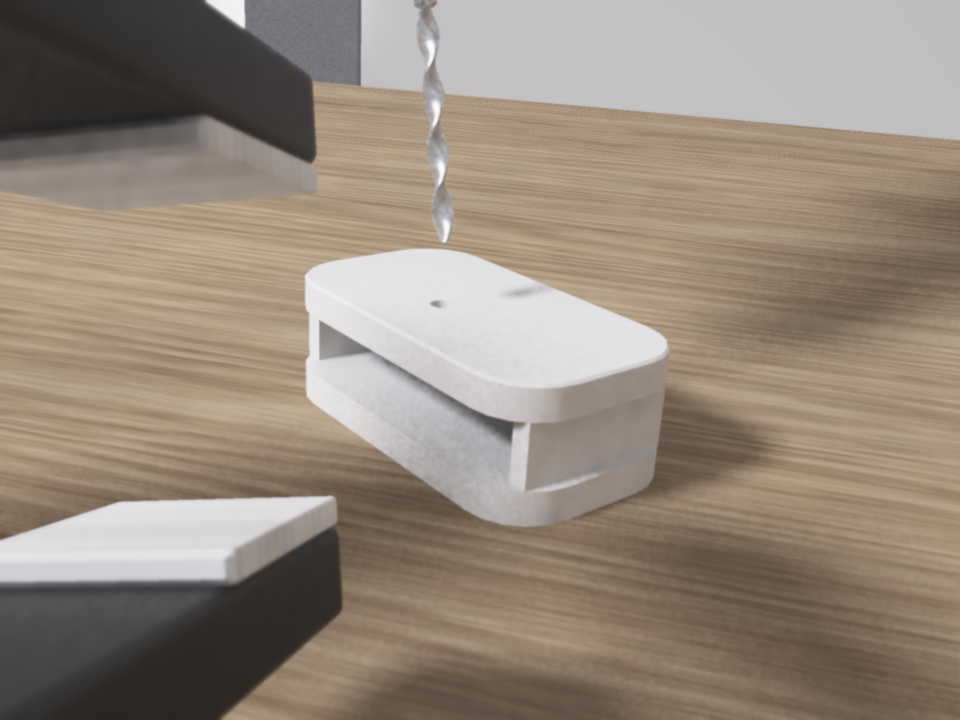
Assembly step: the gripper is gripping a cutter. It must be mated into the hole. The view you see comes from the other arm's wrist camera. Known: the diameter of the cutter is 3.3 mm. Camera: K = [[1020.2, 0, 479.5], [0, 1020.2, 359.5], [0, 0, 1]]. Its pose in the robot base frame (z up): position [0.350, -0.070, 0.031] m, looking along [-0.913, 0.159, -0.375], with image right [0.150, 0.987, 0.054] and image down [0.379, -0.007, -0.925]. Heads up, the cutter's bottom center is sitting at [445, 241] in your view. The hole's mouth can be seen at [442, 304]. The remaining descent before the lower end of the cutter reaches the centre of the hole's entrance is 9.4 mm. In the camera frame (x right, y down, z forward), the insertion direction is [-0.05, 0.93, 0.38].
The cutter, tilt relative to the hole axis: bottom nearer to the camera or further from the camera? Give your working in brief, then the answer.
If it were straight, the cutter would be seen about 74° from end-on
It's seen about 89° from end-on
Its upper end leans 89 - 74 = 15° further from the camera, so its bottom points nearer to the camera
=> nearer
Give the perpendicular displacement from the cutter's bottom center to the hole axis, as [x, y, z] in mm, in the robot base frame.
[0.0, 0.0, 0.0]
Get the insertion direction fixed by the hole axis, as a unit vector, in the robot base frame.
[0.00, 0.00, -1.00]
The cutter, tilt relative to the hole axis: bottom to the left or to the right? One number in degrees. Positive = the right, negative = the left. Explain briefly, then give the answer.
Bottom at [445, 241]
30 mm back along its center line: [427, 24]
If it were straight, that would be at [454, 20]
The difference has a component of 27.8 px to the left
At about 7.42 px/mm, that's 27.8 / 7.42 = 3.7 mm
Its upper end leans asin(3.7 / 30) = 7° that way, so its bottom points to the right
=> 7
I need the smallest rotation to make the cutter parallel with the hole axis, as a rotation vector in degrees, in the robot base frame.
[-5, 15, 0]
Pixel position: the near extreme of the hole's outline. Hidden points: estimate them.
[442, 308]
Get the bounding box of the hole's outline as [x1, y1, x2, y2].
[429, 299, 454, 308]
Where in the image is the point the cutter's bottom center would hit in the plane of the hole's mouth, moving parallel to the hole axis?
[442, 304]
